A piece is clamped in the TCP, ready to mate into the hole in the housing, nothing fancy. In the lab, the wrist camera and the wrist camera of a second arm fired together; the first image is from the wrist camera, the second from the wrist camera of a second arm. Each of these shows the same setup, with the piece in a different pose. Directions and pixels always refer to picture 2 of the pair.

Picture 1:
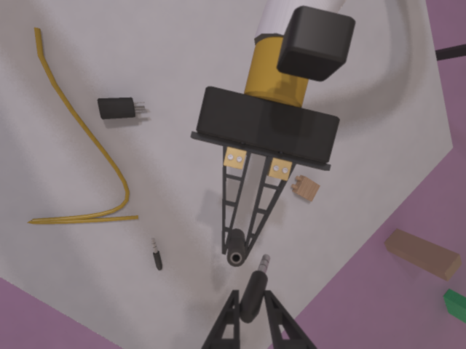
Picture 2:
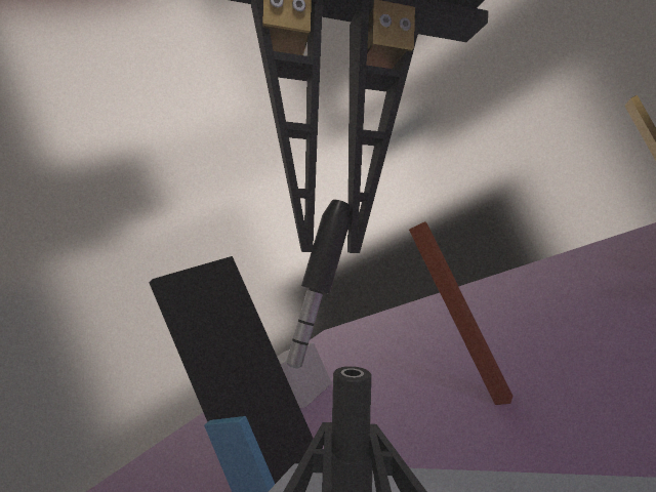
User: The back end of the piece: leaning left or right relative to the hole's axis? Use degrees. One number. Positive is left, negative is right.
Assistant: -14

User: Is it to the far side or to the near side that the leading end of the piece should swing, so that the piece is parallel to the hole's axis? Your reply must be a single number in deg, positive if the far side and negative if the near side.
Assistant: 10

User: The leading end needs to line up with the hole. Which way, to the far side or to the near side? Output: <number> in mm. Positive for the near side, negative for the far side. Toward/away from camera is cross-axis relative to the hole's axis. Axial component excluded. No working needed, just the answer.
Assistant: -7.8
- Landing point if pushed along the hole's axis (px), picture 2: (293, 379)
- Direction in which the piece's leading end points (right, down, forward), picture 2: [-0.27, 0.95, -0.16]

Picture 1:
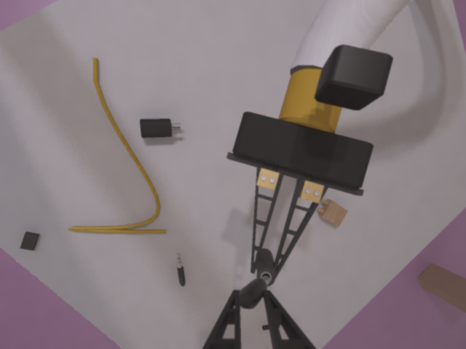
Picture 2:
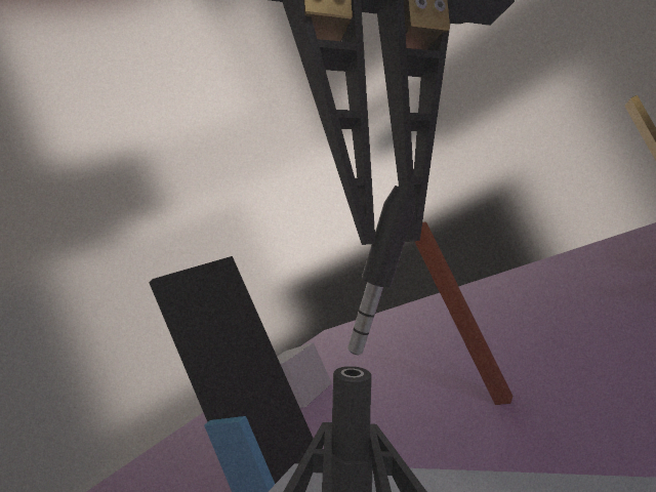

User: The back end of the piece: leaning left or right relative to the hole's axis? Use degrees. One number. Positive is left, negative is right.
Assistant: -15

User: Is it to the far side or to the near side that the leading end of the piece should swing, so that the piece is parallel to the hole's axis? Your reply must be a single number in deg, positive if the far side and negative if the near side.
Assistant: -7

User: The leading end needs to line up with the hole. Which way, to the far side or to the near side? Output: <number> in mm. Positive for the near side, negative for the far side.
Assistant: -1.2
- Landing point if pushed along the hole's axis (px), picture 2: (354, 374)
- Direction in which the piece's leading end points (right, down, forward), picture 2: [-0.27, 0.95, 0.15]

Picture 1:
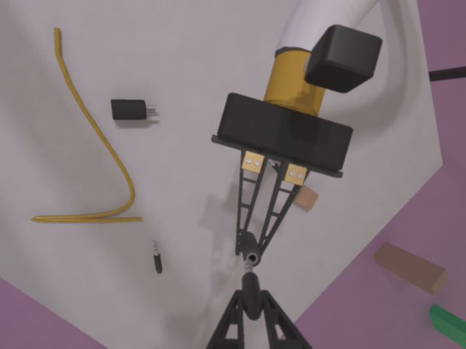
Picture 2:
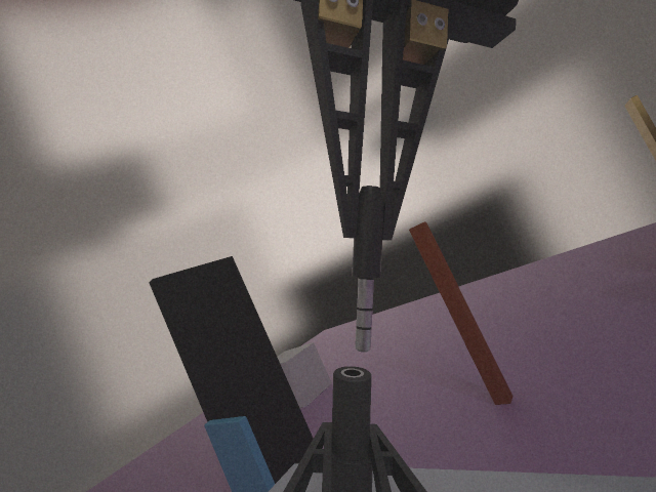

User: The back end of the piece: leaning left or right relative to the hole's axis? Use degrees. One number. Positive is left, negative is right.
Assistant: -1

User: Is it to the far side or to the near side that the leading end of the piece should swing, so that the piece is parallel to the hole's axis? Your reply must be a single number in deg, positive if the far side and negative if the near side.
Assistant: 3

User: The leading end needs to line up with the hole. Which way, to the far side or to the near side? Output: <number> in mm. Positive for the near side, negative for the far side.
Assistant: 1.8
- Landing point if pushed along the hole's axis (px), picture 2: (362, 371)
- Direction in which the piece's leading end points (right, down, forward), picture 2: [-0.05, 1.00, -0.03]

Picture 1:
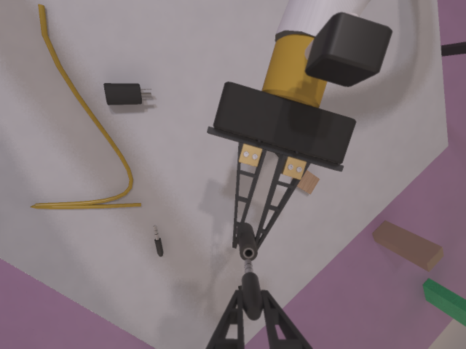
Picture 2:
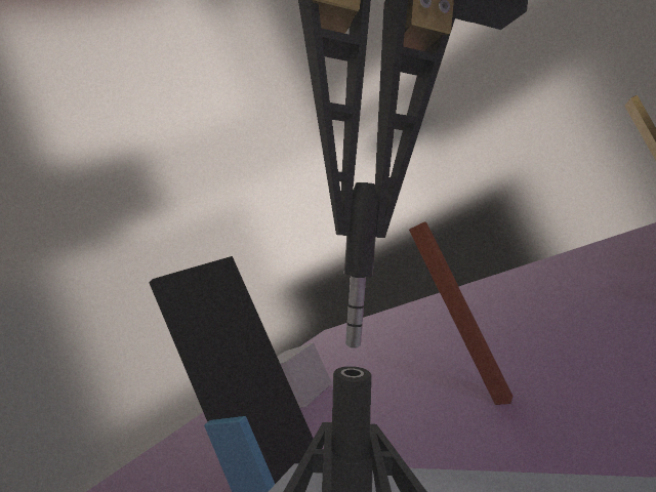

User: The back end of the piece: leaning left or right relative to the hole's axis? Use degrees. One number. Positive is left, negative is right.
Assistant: -3

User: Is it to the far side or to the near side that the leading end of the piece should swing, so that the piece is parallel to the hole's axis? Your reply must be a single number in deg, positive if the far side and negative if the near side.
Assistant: -3

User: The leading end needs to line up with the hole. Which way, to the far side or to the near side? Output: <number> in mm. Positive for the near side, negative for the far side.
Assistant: 3.9
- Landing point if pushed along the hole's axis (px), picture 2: (352, 369)
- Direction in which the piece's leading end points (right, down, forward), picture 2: [-0.07, 1.00, 0.06]

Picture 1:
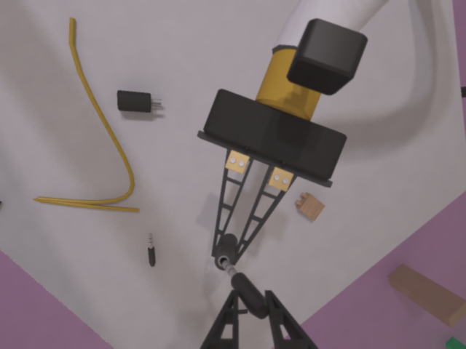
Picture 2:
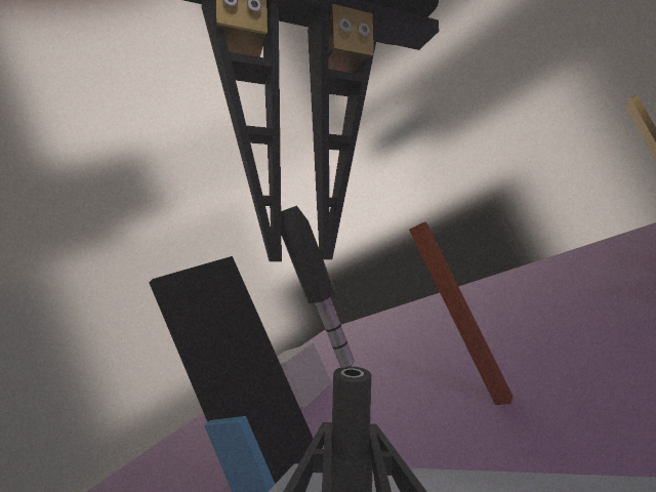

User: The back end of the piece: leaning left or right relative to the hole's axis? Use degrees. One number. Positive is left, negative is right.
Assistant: 22

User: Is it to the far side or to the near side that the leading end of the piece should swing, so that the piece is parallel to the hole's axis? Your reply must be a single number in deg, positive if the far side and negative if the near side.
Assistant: -7
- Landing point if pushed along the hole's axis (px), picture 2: (347, 372)
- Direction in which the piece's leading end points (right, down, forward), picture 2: [0.35, 0.93, 0.11]
